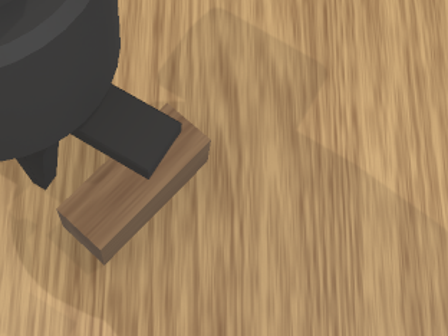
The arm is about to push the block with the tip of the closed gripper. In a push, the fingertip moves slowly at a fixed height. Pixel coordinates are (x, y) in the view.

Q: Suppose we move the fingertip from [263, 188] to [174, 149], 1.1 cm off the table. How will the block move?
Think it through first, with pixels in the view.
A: In the view, it goes mostly left.
The center of mass is at [135, 183].
The push's line passes above the center of mass.
Pushing left, above the center of mass, turns it counterclockwise.
Answer: It slides, and turns counterclockwise by about 20° (seen from above).
